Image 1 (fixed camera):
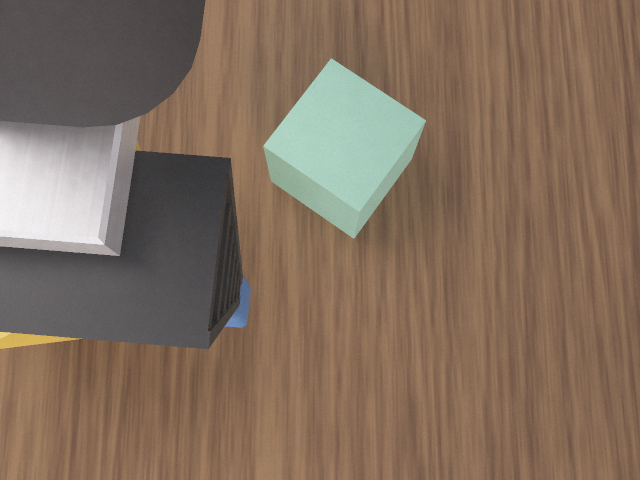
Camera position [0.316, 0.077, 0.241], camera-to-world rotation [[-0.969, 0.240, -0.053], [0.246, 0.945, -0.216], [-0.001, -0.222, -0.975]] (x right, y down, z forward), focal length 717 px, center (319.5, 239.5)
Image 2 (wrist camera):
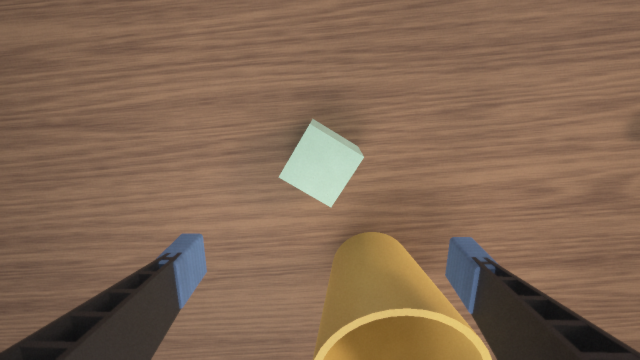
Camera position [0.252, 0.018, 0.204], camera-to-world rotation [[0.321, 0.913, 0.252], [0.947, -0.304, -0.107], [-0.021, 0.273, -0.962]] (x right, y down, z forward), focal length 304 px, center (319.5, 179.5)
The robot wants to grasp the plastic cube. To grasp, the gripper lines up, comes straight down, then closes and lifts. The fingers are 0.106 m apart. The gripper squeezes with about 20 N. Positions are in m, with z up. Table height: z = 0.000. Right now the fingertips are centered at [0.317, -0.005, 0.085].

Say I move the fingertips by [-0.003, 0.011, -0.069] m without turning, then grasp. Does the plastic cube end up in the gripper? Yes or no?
No

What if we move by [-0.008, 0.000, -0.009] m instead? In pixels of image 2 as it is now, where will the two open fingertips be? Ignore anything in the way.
[205, 228] and [435, 231]

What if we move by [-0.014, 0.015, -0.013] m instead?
[233, 204] and [463, 207]

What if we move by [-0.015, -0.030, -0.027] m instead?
[161, 219] and [363, 221]

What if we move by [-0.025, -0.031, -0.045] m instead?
[168, 192] and [353, 193]

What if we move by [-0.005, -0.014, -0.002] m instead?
[175, 251] and [412, 254]

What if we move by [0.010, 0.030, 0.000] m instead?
[275, 253] and [519, 257]
